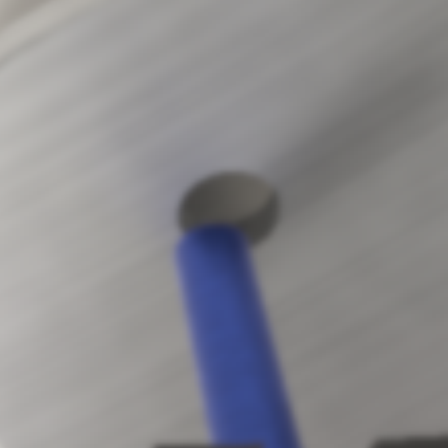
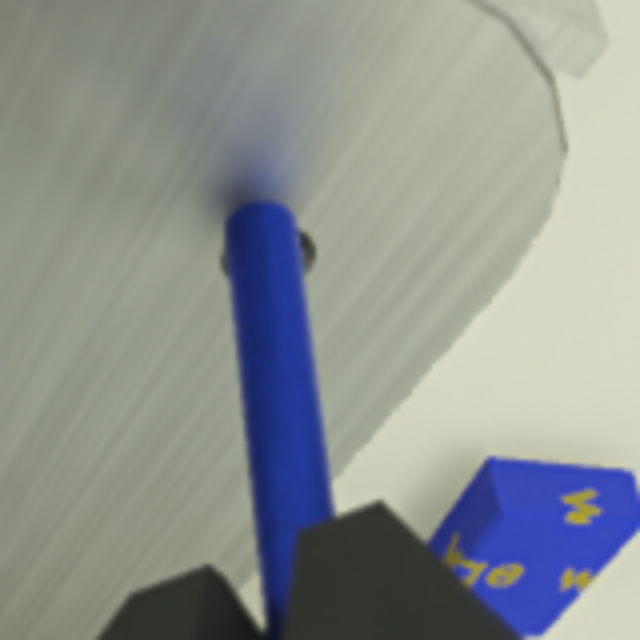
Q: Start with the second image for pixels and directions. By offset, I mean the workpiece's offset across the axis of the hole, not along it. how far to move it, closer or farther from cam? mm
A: farther, 3 mm
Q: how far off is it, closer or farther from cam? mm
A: closer, 3 mm
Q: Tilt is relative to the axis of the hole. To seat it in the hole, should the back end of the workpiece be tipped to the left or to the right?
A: right
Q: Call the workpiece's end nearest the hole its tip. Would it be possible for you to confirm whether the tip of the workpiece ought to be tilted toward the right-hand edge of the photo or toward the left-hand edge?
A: It ought to be tilted toward the left-hand edge.
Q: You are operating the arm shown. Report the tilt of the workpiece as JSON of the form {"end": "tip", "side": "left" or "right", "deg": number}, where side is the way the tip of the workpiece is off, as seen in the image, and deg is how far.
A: {"end": "tip", "side": "right", "deg": 2}
